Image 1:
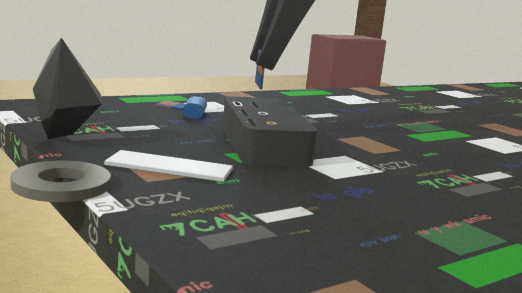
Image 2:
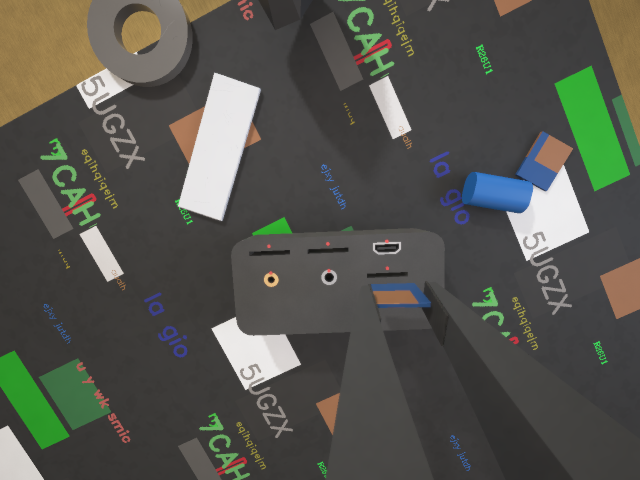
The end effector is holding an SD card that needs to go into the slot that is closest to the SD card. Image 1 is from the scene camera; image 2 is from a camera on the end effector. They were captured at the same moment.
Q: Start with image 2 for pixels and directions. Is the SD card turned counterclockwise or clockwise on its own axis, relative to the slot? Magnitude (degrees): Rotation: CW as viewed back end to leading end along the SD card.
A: 1° counterclockwise
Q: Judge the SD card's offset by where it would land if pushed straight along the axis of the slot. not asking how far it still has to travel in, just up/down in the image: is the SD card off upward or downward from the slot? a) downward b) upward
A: a
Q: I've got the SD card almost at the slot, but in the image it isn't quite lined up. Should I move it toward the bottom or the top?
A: top
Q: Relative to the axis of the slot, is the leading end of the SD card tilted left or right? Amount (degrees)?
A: 6° right
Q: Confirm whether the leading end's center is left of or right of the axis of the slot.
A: Left
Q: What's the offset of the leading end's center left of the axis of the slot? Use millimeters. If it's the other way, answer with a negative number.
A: 1.8
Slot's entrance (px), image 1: (255, 104)
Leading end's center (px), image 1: (258, 85)
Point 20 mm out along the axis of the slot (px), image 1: (257, 83)
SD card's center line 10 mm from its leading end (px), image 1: (259, 75)
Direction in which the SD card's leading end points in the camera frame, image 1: [-0.11, 0.93, 0.36]
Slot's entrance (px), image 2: (387, 275)
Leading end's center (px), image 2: (391, 285)
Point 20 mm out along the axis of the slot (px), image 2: (395, 283)
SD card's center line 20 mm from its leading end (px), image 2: (397, 296)
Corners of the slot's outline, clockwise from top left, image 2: (366, 273), (407, 271), (407, 276), (367, 278)
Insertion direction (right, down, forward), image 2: [0.01, -0.12, 0.99]
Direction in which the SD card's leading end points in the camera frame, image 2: [0.10, -0.12, 0.99]
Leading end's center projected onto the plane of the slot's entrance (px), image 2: (384, 277)
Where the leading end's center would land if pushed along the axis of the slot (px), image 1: (256, 105)
